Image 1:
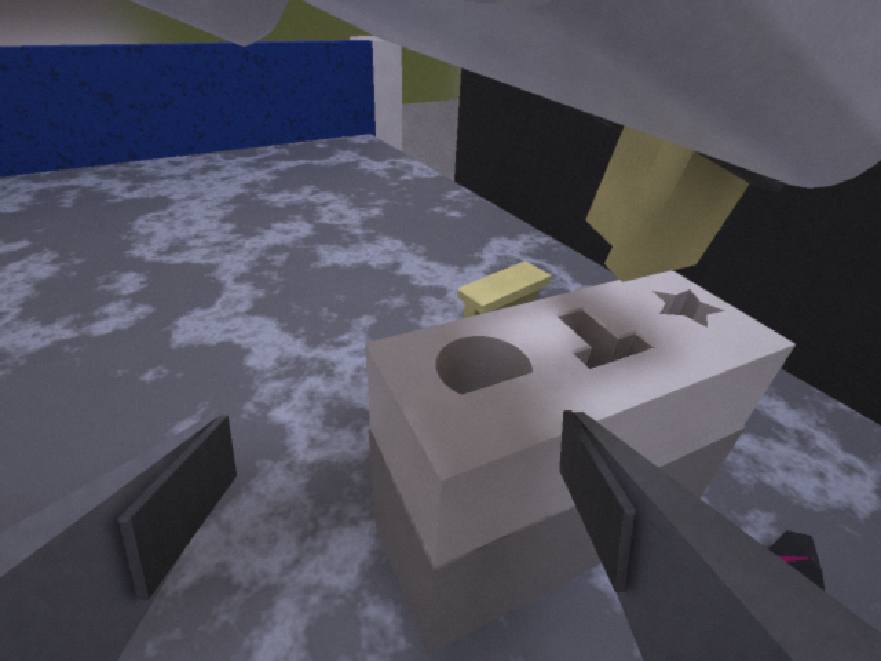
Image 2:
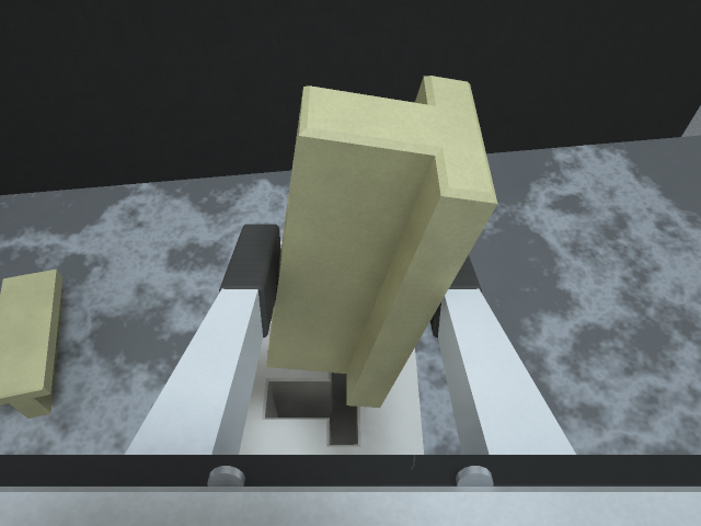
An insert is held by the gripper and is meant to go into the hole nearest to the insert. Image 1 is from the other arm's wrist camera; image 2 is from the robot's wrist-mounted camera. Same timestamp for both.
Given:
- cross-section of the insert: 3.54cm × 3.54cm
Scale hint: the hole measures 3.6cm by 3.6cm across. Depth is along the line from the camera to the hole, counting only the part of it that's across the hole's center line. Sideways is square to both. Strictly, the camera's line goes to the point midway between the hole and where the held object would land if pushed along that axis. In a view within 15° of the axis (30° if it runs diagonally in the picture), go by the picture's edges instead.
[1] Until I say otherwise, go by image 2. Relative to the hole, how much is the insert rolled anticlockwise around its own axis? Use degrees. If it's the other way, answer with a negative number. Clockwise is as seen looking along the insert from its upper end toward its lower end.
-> 0
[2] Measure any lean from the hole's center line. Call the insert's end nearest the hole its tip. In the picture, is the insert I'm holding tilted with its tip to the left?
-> Yes
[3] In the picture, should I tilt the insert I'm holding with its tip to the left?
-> No
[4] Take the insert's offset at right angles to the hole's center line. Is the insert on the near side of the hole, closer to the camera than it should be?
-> Yes
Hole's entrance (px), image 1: (595, 332)
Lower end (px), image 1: (627, 246)
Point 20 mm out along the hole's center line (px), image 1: (606, 295)
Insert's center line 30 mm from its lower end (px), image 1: (665, 172)
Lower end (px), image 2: (323, 352)
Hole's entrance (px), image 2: (311, 398)
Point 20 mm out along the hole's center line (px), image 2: (308, 376)
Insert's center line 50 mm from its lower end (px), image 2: (352, 258)
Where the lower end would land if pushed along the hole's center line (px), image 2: (328, 409)
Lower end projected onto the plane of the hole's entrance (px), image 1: (596, 343)
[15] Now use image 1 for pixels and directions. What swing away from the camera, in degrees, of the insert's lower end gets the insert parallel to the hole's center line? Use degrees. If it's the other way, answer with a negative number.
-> -6
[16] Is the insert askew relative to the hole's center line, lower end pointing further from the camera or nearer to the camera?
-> Further
